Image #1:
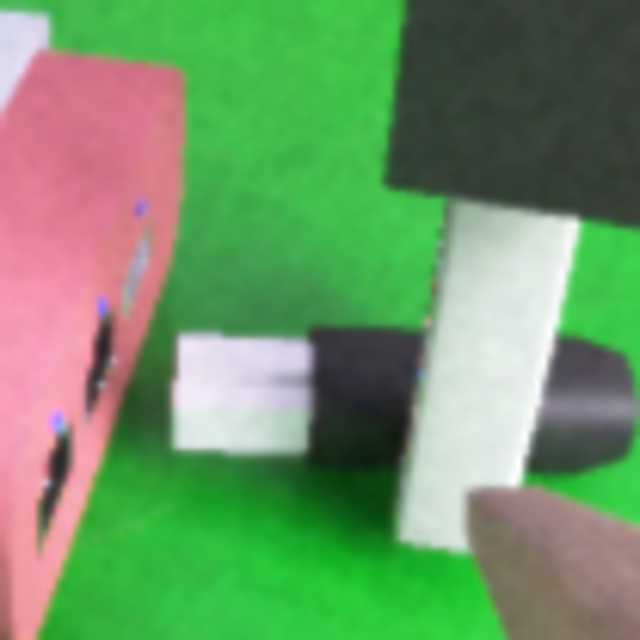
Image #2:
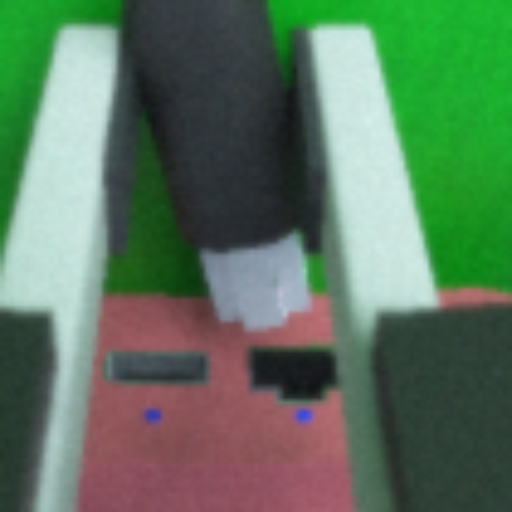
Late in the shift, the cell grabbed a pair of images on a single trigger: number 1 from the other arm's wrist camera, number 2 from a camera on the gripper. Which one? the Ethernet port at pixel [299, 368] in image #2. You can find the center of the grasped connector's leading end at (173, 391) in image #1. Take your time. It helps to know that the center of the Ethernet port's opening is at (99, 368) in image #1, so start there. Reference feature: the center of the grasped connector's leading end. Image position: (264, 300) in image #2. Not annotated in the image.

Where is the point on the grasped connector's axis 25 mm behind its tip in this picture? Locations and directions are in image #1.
(396, 399)
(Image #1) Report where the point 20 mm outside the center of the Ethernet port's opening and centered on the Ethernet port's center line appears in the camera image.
(281, 398)
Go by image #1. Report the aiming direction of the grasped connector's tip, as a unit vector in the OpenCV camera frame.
[-1.00, -0.03, 0.03]
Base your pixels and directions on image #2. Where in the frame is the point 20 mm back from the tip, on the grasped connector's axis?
(235, 184)
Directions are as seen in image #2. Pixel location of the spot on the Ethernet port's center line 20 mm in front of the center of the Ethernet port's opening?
(307, 257)
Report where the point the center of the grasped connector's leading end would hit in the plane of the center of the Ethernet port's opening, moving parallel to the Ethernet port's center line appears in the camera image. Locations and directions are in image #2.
(263, 338)
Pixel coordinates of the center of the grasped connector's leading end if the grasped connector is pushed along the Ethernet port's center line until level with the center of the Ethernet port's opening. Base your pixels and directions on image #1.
(108, 380)
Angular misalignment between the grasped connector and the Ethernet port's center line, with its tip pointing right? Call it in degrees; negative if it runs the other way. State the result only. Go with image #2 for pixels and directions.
+11
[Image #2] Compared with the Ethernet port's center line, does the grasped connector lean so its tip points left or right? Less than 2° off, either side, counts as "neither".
Right
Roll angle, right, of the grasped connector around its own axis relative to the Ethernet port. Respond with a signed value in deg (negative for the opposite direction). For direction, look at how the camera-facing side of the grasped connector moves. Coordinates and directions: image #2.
0
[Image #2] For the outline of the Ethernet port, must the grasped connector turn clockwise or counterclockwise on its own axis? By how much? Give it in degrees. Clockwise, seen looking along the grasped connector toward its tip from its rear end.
0°
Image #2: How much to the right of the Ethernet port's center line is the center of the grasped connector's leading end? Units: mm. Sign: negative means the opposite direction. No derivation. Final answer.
-4.9
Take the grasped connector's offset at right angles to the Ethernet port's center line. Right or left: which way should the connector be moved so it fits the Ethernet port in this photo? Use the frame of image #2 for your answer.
right
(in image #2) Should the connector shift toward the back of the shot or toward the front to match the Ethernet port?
Toward the front
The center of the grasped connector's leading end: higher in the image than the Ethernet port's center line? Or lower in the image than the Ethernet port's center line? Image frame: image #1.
Lower
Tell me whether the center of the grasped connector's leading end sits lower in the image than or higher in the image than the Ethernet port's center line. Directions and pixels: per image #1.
Lower
